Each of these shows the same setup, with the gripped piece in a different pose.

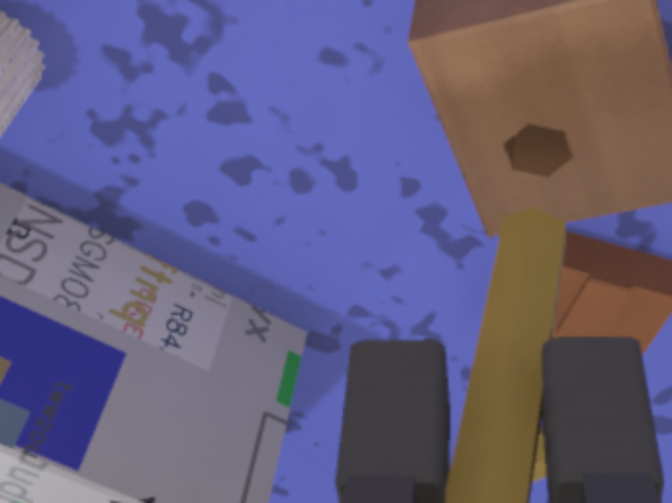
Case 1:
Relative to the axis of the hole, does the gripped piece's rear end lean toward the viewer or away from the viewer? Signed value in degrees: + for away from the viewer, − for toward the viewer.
+1
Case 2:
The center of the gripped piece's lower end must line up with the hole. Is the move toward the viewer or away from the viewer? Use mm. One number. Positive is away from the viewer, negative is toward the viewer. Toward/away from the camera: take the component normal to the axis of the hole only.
-4.7

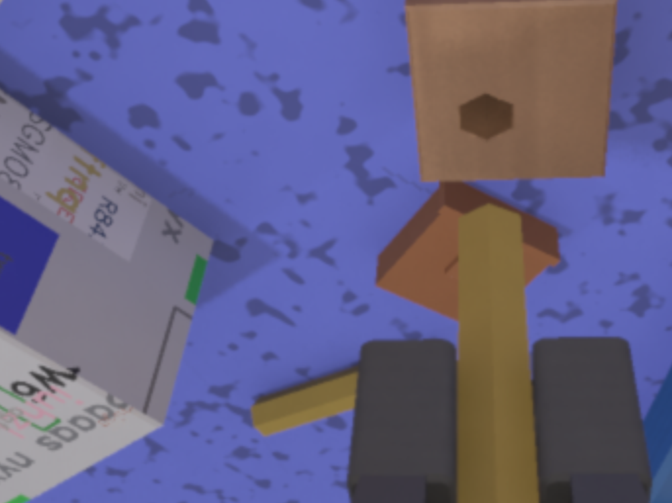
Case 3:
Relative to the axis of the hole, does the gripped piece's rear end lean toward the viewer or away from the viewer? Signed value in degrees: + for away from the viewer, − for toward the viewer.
0
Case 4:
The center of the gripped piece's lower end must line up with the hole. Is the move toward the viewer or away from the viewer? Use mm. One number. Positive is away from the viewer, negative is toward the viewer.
+5.7

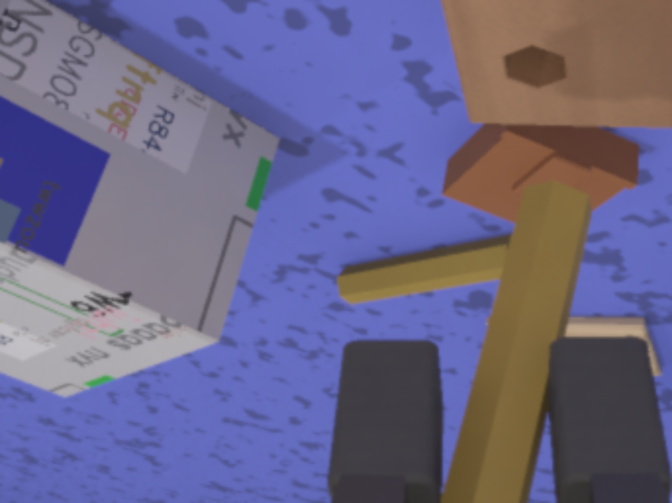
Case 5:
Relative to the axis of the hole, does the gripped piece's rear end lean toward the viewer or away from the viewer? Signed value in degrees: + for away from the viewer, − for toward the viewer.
+1
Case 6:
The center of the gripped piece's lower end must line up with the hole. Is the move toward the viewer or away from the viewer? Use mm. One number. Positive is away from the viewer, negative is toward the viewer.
+1.5

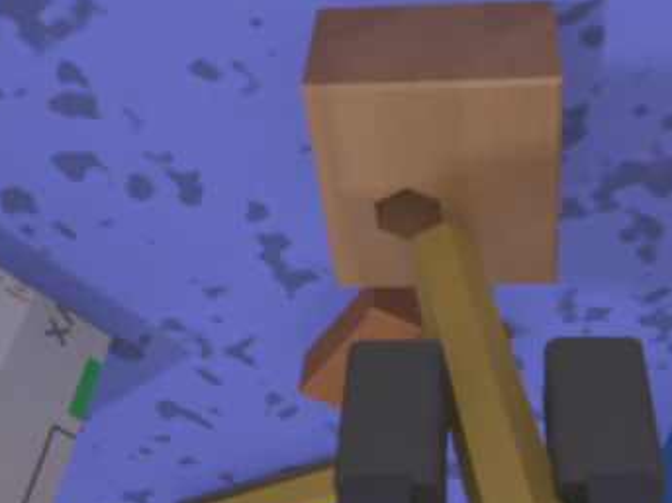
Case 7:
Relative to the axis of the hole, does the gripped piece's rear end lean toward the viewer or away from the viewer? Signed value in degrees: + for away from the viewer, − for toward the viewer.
-7
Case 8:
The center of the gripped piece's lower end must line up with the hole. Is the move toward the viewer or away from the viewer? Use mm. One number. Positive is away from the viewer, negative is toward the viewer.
-4.3

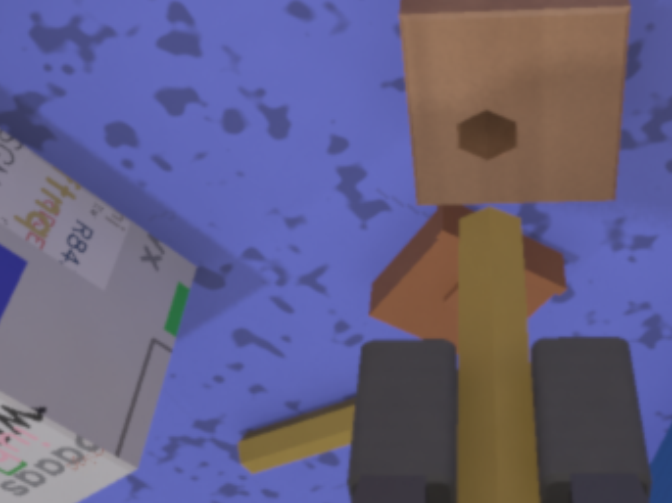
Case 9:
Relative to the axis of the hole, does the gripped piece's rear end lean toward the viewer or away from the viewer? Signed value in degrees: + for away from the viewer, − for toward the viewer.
0
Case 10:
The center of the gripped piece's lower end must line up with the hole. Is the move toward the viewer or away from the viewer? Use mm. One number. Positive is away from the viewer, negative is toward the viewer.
0.0

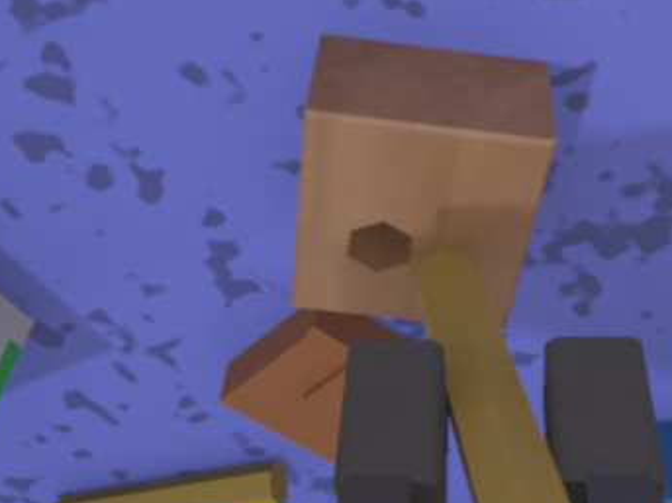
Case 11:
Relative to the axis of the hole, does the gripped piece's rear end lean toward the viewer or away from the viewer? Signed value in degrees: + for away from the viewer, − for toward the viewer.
-17
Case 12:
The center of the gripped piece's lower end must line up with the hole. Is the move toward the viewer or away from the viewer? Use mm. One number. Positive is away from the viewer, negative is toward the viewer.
-2.8

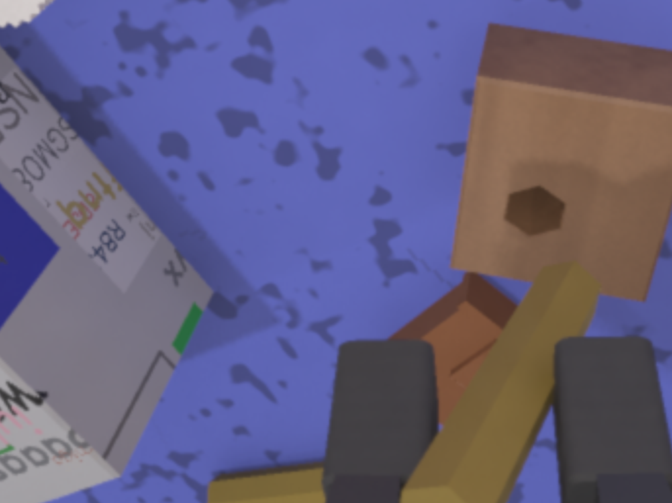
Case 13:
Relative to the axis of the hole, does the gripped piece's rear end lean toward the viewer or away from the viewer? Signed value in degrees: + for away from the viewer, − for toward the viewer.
-13
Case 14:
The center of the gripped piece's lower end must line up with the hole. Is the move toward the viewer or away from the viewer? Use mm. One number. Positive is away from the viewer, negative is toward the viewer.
+0.7

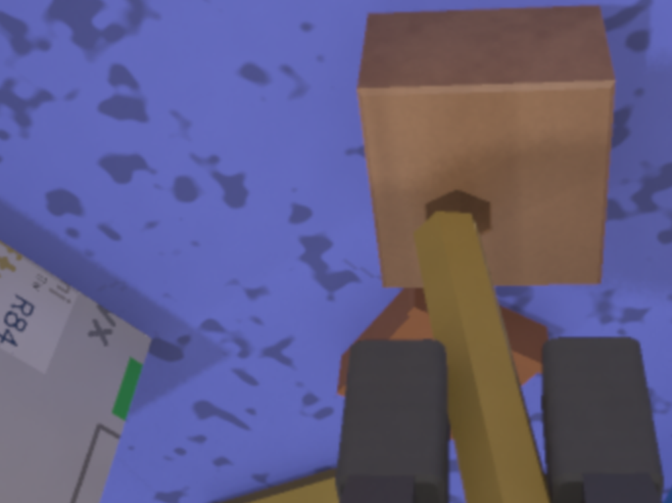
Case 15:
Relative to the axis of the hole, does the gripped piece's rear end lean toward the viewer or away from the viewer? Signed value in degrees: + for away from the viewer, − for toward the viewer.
-1
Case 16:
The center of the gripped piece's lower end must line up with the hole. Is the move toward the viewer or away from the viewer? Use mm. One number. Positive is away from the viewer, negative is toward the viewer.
-0.8
